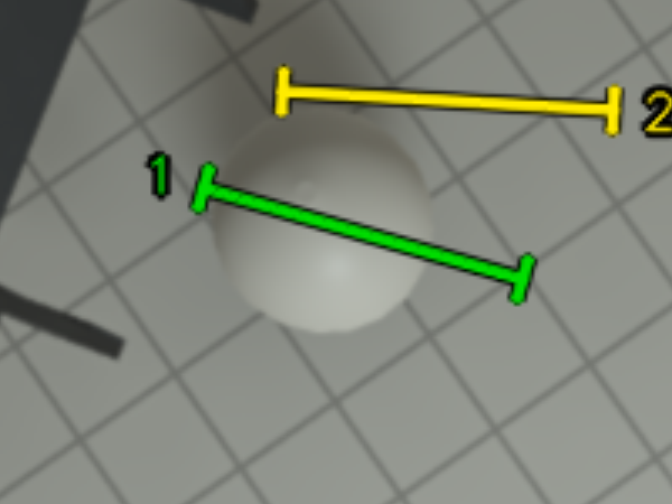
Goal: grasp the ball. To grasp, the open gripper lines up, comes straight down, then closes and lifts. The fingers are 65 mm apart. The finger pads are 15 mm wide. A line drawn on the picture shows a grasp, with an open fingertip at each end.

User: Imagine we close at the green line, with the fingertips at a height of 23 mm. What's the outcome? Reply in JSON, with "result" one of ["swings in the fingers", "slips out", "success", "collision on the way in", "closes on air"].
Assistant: {"result": "success"}
